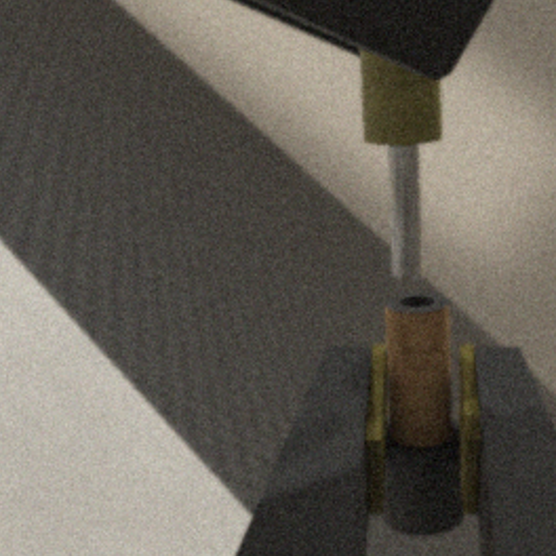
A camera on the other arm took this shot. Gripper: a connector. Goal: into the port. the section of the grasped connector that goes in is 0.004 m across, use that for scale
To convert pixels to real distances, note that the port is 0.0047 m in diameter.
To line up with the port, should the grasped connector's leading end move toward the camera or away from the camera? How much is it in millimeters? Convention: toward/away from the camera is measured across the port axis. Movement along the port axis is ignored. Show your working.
Tip at (408, 277), port at (416, 302)
Gap along the axis ≈ 5.1 mm
Pushed straight in, it lands at (409, 315)
Its miss has a component of 12.9 px toward the camera
Scale that way ≈ 2.45 px/mm
Offset = 12.9 / 2.45 = 5.3 mm
Answer: Away, 5.3 mm

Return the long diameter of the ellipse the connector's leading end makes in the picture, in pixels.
22 px

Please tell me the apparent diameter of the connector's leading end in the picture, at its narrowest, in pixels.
6 px

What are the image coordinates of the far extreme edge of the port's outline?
(416, 296)

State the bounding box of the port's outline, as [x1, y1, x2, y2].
[399, 296, 434, 307]

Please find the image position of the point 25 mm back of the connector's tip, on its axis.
(401, 83)

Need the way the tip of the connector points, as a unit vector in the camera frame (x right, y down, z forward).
[0.03, 0.98, 0.19]

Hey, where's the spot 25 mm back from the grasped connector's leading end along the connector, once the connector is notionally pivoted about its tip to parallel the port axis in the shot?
(401, 83)
